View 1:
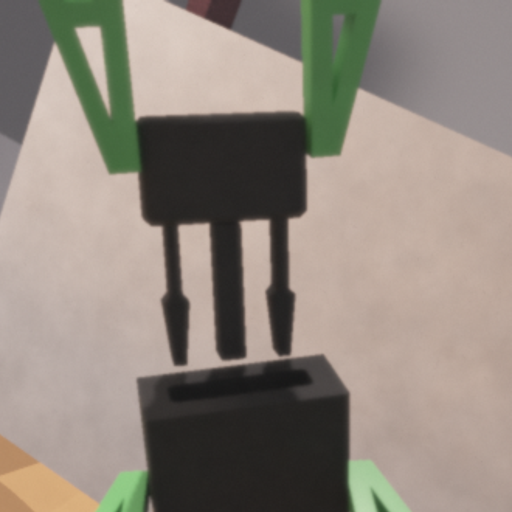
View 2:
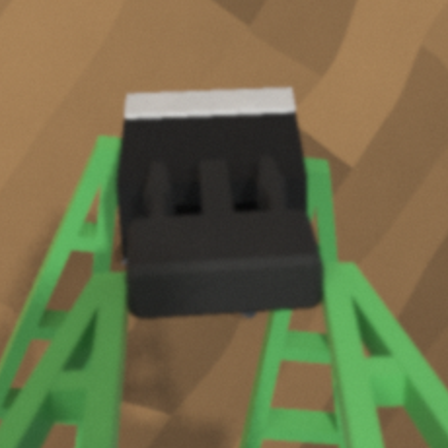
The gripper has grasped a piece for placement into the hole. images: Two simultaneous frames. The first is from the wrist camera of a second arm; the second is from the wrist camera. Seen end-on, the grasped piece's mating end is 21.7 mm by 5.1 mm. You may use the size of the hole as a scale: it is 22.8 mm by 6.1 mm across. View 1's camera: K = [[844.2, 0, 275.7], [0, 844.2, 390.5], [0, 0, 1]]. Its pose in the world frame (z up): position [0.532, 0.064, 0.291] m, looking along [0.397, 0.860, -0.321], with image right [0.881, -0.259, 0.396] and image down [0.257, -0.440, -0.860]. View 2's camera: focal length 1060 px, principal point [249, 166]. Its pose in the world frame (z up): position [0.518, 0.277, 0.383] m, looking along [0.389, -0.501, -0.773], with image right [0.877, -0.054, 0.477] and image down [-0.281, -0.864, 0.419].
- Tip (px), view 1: [231, 356]
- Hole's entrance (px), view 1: [240, 385]
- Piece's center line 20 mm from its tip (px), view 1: [225, 236]
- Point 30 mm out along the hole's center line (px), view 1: [229, 196]
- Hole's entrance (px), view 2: [213, 218]
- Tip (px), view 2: [213, 173]
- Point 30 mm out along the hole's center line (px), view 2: [216, 332]
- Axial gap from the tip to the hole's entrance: 1 mm
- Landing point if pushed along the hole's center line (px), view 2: [213, 170]
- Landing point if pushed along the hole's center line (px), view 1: [231, 360]
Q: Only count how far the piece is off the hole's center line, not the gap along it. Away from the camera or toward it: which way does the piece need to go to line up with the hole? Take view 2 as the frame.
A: away
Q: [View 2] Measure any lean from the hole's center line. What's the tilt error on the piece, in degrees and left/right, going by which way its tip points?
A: 2° left
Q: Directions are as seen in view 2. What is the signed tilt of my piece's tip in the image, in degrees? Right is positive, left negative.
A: -2°
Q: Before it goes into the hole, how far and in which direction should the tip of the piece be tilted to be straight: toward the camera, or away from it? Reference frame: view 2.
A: 7° toward the camera
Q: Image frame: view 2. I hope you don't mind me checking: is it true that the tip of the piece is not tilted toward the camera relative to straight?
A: Yes
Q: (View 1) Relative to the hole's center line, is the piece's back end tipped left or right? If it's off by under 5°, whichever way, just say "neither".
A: neither
